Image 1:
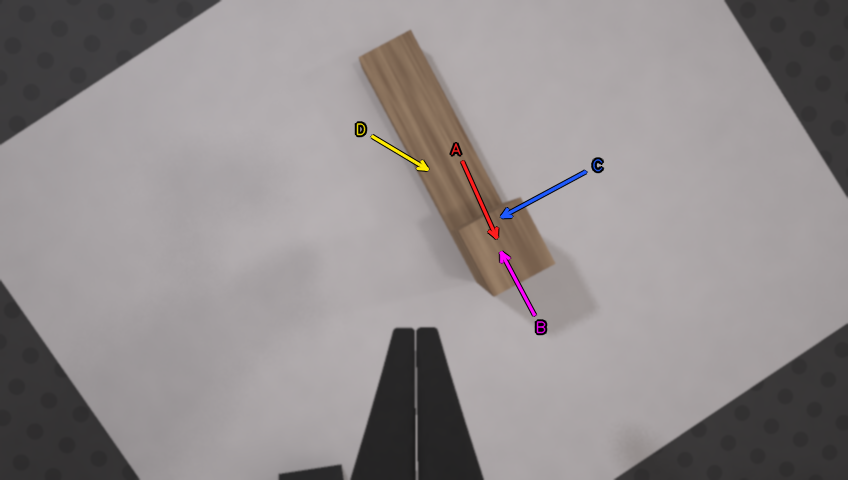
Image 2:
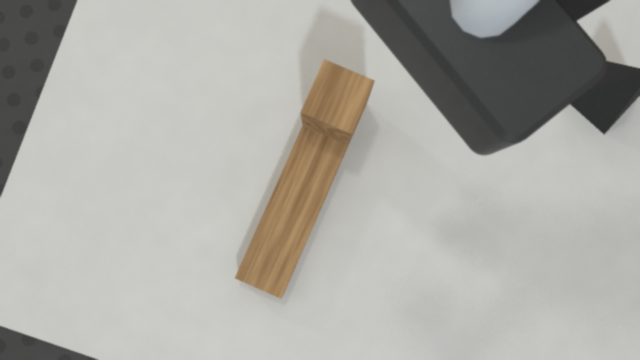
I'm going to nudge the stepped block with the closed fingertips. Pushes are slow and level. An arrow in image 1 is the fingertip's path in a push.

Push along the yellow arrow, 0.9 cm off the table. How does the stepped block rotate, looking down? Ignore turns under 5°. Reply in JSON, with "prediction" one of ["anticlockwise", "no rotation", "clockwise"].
{"prediction": "clockwise"}
